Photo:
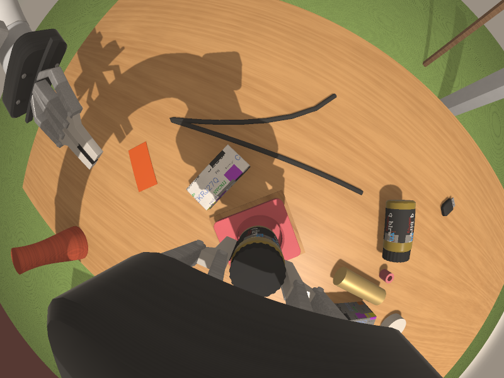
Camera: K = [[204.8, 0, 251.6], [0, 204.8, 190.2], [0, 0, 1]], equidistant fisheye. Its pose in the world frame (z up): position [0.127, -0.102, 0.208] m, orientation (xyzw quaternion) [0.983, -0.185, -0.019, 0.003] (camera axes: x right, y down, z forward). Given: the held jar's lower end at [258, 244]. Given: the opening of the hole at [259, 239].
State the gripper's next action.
It's lined up and straight, so push it straight in.
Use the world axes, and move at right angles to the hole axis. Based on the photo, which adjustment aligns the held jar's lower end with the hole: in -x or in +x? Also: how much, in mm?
+x, 2 mm
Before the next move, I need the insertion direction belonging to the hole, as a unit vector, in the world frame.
[0.00, 0.00, -1.00]
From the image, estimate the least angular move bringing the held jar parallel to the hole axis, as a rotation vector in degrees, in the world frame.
[0, 0, 0]
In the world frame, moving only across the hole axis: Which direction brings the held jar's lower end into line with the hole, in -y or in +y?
+y
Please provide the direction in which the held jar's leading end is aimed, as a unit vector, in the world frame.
[0.00, 0.00, -1.00]
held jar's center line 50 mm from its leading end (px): [257, 263]
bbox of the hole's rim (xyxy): [237, 217, 282, 260]
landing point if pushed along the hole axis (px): [258, 242]
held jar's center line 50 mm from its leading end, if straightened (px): [257, 262]
